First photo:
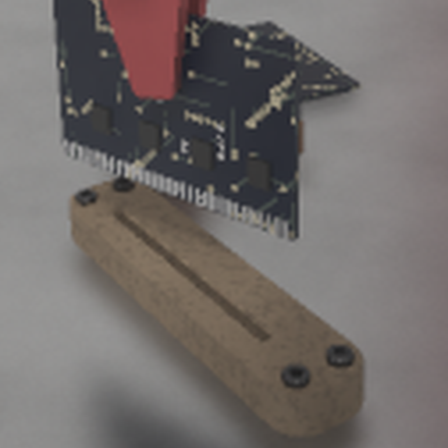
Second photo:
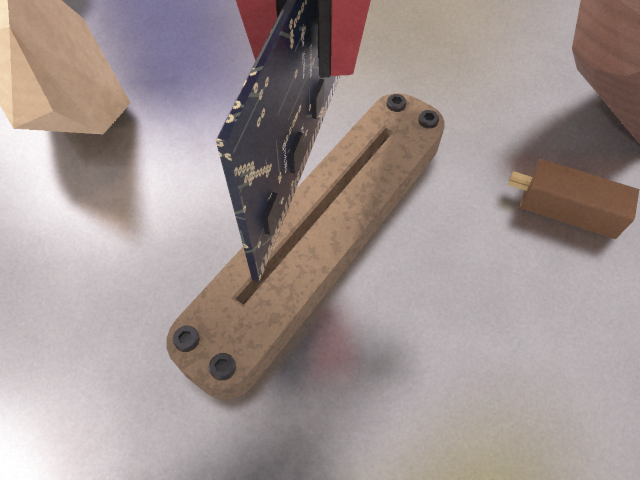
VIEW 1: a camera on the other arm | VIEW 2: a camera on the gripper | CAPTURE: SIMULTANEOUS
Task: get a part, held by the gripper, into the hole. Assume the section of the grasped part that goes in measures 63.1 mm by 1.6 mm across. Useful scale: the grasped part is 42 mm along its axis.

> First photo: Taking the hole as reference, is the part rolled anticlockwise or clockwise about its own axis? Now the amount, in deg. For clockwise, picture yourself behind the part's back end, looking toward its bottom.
anticlockwise, 19°

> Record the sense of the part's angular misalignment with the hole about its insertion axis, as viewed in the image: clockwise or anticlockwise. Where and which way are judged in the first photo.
anticlockwise

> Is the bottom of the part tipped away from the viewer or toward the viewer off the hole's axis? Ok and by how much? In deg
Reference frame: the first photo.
0°

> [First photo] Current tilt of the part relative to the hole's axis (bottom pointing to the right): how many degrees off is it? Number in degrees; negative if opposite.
-2

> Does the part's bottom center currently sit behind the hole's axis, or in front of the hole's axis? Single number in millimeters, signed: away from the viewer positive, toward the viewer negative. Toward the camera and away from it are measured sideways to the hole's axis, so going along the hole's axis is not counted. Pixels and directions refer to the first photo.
-3.2

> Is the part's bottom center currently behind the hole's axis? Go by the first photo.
no

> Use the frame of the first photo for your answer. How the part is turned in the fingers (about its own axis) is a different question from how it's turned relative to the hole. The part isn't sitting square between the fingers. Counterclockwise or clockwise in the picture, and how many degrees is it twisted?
Clockwise, 19°

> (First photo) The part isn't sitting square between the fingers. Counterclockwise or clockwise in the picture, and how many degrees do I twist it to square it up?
Counterclockwise, 19°

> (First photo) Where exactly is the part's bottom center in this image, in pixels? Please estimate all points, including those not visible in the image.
(172, 193)

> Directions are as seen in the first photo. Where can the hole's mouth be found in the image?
(183, 267)

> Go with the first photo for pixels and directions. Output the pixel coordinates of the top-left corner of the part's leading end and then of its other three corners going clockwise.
(67, 155), (72, 153), (293, 237), (288, 240)

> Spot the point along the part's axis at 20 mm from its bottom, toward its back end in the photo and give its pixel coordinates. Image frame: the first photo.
(169, 108)

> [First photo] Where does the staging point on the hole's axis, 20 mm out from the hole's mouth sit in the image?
(177, 188)

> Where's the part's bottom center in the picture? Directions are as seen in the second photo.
(306, 154)

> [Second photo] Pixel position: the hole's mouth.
(321, 206)

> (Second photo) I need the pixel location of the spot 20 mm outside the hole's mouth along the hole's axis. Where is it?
(321, 155)

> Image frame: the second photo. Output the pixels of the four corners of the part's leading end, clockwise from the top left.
(340, 57), (347, 59), (261, 277), (254, 275)

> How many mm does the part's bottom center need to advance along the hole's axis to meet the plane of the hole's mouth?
20.5 mm

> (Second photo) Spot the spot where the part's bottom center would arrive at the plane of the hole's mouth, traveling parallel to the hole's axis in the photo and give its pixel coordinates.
(308, 206)

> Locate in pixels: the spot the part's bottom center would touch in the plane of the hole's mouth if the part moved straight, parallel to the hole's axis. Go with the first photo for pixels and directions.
(178, 275)
